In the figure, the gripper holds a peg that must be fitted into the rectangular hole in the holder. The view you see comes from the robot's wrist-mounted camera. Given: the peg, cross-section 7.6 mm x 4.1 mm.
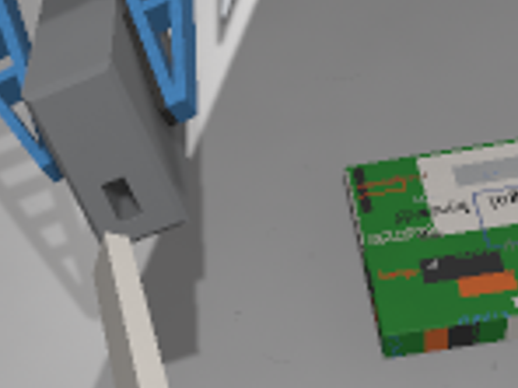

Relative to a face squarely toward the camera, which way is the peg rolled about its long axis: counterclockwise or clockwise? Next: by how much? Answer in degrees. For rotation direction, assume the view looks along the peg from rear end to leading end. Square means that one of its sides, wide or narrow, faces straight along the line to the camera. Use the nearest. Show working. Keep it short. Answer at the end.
Across its leading end, its midline runs from [98, 253] to [122, 257]
Square to the camera, that would run from [98, 258] to [123, 252]
So it's rolled about 26° clockwise
So: clockwise, 26°
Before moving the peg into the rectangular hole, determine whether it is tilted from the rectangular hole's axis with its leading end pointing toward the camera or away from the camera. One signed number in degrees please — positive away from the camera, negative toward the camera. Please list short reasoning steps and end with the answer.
Leading end at [110, 255]
30 mm back along its center line: [131, 345]
If it were straight, that would be at [103, 360]
The difference has a component of 15.1 px toward the camera
At about 5.74 px/mm, that's 15.1 / 5.74 = 2.6 mm
Its rear end leans asin(2.6 / 30) = 5° that way, so its leading end points away from the camera
So: 5
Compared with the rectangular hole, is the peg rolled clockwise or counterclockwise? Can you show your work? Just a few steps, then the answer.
Across its leading end, its midline runs from [98, 253] to [122, 257]
Matched to the rectangular hole, that would run from [99, 260] to [122, 250]
So it's rolled about 39° clockwise
So: clockwise
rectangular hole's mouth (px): [121, 200]
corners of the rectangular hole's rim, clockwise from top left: [100, 186], [123, 177], [142, 214], [119, 223]
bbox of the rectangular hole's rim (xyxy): [100, 177, 142, 223]
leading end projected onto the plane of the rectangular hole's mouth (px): [114, 207]
